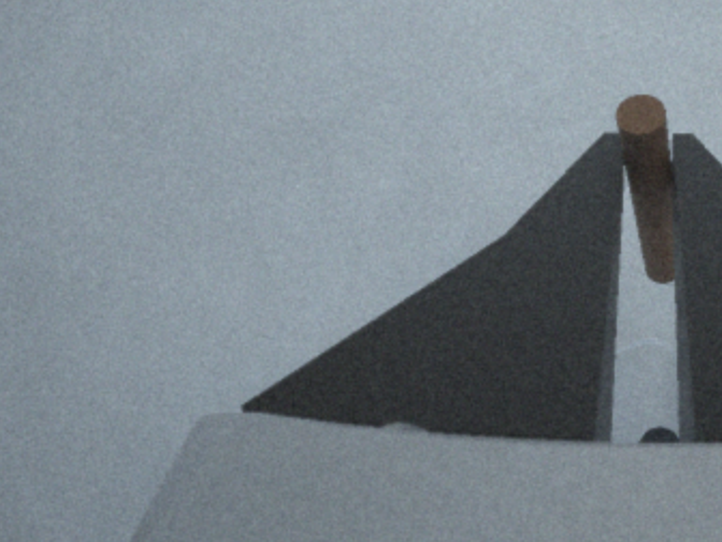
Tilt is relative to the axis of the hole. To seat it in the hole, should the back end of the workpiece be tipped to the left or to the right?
right
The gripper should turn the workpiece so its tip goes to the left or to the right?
So the tip goes to the left.
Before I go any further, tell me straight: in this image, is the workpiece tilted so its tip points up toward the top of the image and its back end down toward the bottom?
No
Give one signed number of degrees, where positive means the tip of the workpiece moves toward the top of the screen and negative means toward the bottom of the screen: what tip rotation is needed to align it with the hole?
24
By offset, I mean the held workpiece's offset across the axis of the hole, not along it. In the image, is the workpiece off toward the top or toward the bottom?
Top
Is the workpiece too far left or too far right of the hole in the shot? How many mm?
Right, 1 mm
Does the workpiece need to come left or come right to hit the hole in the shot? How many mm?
Left, 1 mm
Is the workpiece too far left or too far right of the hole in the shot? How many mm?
Right, 1 mm
